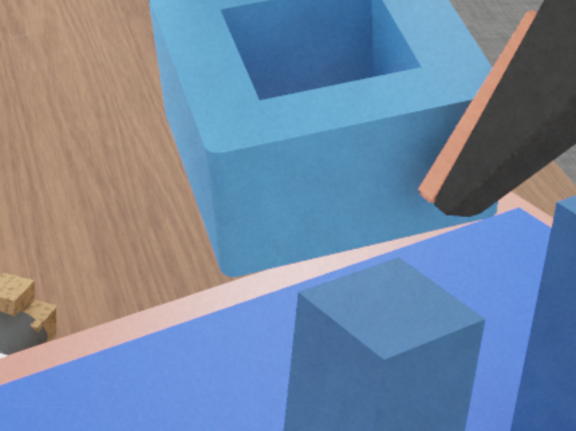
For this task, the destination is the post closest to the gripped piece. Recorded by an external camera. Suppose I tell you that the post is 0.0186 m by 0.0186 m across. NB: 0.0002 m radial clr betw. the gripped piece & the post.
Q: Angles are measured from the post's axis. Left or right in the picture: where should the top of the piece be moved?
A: Right
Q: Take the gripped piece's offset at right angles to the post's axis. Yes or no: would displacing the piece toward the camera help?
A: No
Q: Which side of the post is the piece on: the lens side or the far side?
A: the lens side
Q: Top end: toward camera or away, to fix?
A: away
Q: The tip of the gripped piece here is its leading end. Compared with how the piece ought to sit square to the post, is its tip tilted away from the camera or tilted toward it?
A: Away from the camera
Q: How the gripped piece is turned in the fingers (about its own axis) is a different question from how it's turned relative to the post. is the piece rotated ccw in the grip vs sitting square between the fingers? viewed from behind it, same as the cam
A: no
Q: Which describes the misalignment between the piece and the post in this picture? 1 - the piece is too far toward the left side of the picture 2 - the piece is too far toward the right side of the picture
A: 1
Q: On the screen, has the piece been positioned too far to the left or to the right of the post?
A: It has been positioned too far to the left.
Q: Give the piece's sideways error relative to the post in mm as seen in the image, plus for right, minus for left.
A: -11 mm
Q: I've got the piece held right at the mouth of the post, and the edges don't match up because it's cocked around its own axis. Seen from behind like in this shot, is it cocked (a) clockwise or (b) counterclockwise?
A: a
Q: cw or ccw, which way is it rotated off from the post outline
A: cw
